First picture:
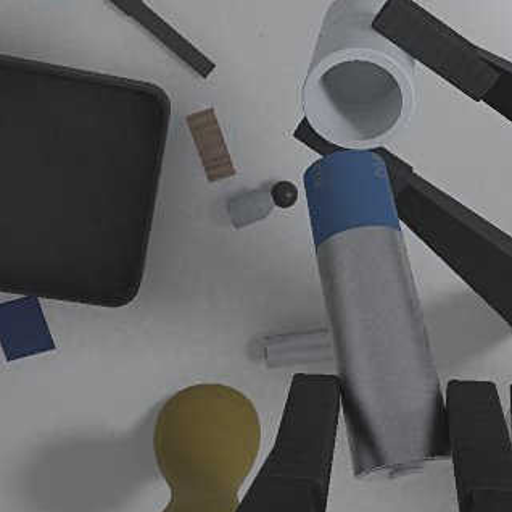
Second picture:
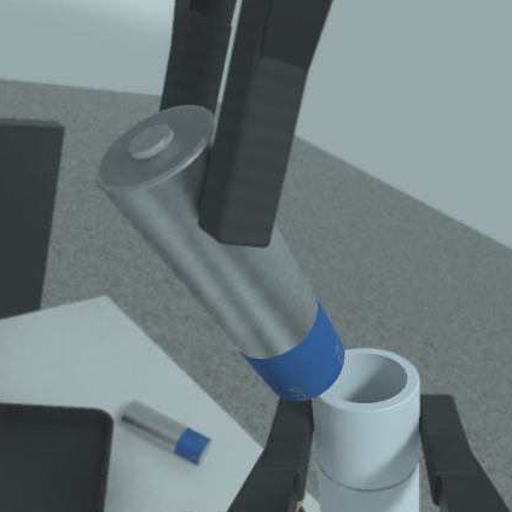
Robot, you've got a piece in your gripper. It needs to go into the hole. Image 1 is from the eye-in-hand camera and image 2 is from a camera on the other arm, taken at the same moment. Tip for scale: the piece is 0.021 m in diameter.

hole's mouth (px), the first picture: (357, 101)
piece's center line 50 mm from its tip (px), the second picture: (212, 229)
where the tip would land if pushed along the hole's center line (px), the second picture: (307, 390)
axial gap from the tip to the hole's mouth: 9 mm
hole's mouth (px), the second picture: (364, 376)
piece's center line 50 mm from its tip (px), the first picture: (385, 369)
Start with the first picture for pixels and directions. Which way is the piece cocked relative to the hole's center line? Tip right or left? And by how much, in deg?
left, 18°
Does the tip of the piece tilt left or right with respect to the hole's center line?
left
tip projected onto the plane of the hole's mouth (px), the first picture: (346, 154)
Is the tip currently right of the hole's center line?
no
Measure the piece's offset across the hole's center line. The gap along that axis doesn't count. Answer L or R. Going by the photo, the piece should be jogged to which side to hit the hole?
R
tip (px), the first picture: (343, 171)
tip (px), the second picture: (304, 361)
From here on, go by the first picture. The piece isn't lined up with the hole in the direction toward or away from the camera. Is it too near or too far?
Too far
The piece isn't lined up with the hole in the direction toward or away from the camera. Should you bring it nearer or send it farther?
Nearer
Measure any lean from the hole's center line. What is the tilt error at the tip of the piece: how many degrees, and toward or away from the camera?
26° toward the camera
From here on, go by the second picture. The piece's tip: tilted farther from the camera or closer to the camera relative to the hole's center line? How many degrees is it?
farther, 27°
